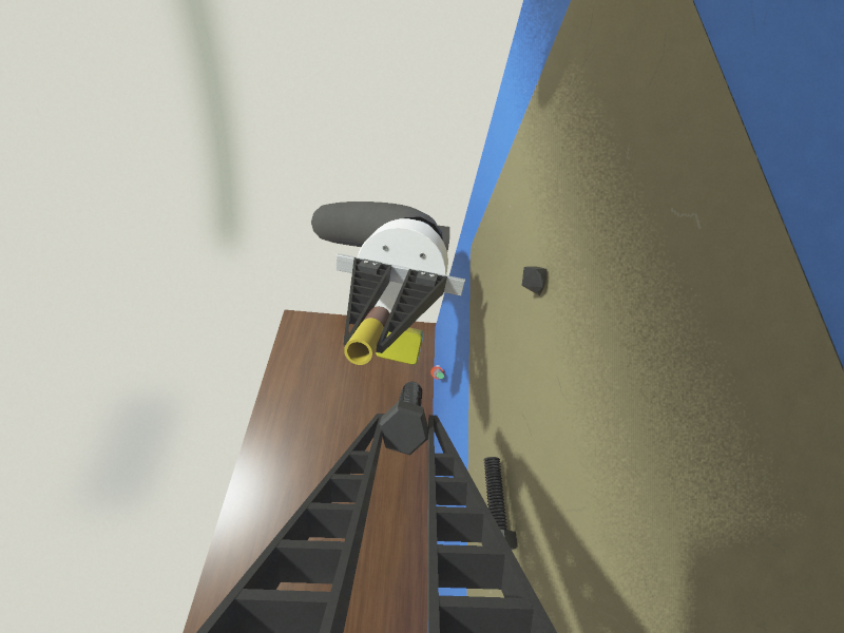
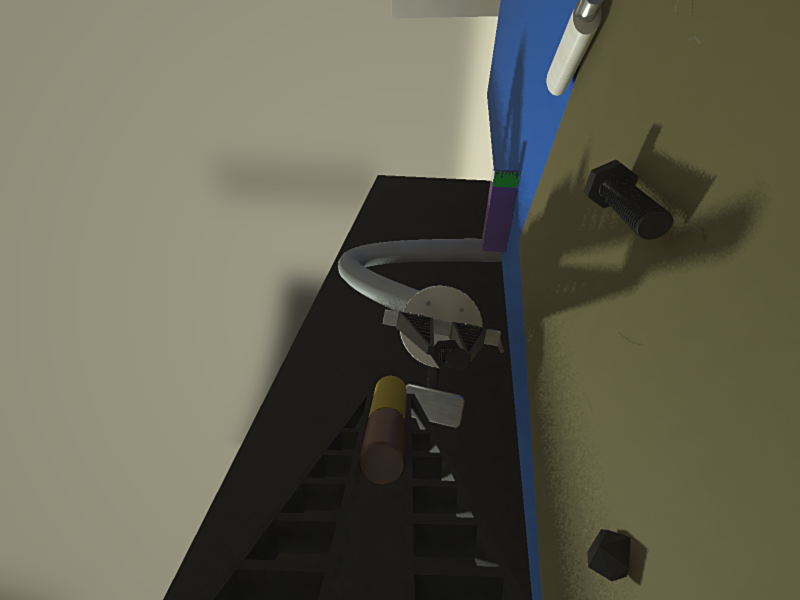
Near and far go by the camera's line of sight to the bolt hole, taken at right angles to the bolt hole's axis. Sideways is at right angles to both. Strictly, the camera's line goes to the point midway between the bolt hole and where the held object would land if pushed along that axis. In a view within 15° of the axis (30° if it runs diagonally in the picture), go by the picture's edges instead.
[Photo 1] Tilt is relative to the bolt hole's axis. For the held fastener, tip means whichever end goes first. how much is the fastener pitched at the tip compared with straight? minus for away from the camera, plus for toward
-16.0°
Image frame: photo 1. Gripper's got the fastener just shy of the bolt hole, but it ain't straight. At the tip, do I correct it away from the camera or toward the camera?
Toward
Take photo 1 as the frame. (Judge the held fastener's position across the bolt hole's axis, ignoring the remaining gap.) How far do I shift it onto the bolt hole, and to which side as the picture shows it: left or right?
36.6 mm to the left
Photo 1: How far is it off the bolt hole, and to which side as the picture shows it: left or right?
36.6 mm to the right
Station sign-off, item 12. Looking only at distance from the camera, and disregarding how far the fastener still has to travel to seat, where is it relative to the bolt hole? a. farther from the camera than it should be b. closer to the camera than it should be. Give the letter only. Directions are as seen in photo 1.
a
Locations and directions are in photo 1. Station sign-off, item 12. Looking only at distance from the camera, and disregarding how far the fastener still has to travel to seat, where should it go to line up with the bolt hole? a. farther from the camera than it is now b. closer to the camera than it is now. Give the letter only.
b
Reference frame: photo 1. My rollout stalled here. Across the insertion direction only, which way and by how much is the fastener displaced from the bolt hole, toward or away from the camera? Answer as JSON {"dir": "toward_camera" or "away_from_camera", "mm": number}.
{"dir": "away_from_camera", "mm": 10.1}
